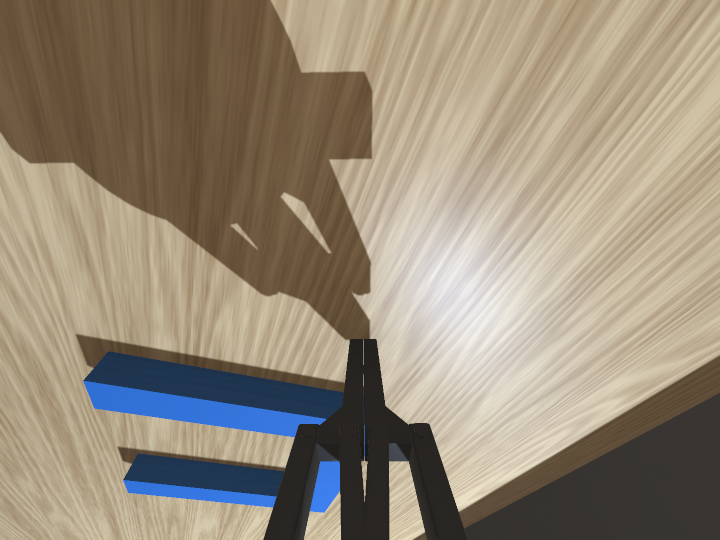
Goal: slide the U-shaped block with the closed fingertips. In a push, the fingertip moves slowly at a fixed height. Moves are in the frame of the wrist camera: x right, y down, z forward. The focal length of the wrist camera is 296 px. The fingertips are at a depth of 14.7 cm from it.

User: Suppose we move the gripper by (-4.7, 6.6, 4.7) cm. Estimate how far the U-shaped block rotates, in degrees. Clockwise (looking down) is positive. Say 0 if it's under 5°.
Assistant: 0

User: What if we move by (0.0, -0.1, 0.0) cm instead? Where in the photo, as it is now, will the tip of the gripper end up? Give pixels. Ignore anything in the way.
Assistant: (363, 347)
